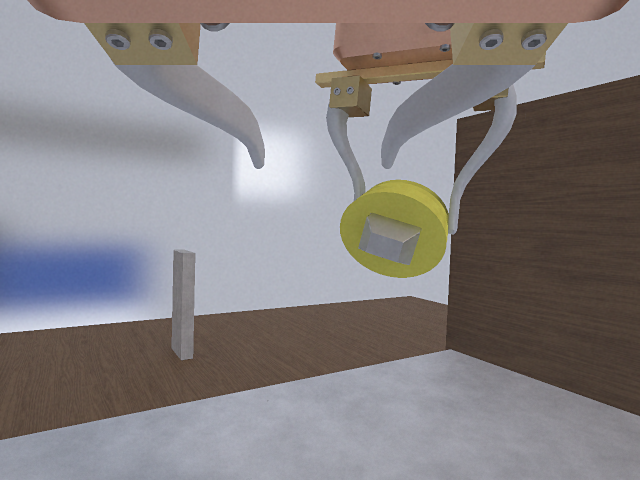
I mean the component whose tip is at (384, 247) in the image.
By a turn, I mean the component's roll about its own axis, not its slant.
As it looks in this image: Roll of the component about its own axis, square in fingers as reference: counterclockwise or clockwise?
Clockwise
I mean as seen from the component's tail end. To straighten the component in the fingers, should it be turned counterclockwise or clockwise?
Clockwise
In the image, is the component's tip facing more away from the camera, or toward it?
Toward
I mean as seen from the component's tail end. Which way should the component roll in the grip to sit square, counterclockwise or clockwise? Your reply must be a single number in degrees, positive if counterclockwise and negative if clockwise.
-15.5
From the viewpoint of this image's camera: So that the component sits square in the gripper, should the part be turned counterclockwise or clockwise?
Counterclockwise
